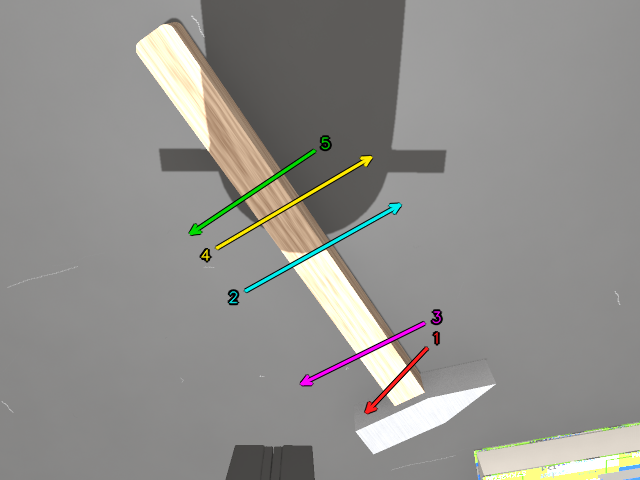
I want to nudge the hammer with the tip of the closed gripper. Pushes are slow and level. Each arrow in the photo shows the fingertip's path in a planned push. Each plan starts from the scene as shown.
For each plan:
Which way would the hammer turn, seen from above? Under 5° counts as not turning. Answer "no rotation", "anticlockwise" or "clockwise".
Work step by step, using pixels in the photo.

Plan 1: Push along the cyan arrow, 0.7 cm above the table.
Center of mass: (397, 384)
Path: (246, 290) to (399, 205)
Looking along the push, its line passes 10.3 cm left of the center of mass.
Pushing on the left turns it clockwise.
Answer: clockwise

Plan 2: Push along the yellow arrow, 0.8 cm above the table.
Center of mass: (397, 384)
Path: (217, 247) to (370, 157)
Looking along the push, its line passes 13.4 cm left of the center of mass.
Pushing on the left turns it clockwise.
Answer: clockwise
